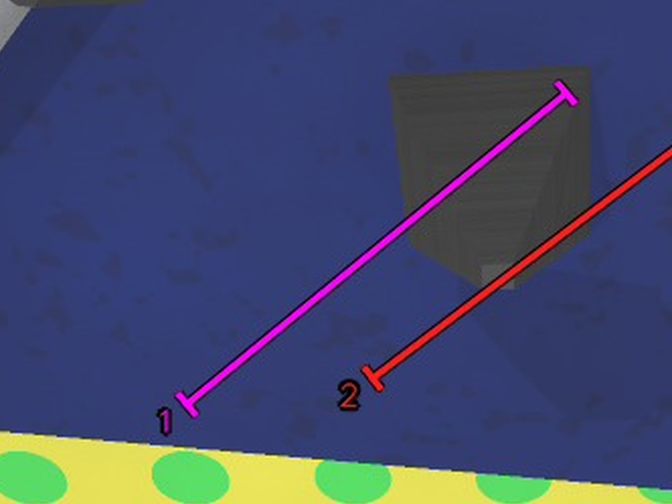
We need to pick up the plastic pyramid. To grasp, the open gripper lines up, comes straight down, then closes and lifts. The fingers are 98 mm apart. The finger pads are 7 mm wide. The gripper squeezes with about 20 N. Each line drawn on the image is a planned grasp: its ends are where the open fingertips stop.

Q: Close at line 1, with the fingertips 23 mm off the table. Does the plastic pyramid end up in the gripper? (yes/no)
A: no
